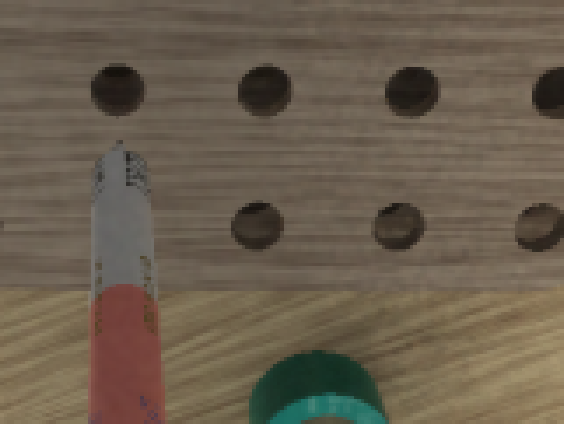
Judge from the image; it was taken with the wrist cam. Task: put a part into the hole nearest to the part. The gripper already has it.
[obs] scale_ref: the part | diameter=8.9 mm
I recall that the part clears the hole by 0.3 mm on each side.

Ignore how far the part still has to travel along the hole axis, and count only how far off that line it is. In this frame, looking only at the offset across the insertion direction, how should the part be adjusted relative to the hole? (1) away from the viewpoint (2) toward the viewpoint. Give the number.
2
